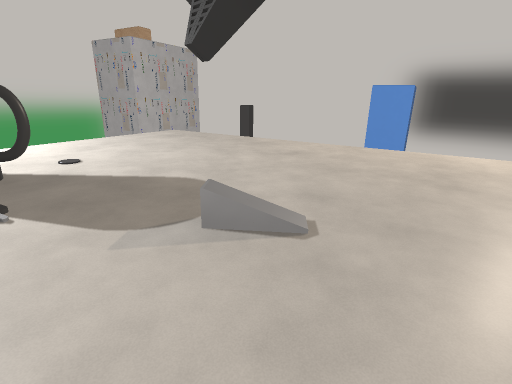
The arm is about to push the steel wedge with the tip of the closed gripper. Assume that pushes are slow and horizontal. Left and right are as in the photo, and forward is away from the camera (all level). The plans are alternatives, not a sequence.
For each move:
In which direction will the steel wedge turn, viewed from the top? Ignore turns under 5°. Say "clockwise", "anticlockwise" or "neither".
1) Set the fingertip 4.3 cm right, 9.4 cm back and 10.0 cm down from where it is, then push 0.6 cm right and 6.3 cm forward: anticlockwise
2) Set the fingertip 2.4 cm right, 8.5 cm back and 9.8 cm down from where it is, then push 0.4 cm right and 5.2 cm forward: clockwise
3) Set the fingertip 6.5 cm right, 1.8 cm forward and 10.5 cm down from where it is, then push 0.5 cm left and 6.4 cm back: clockwise
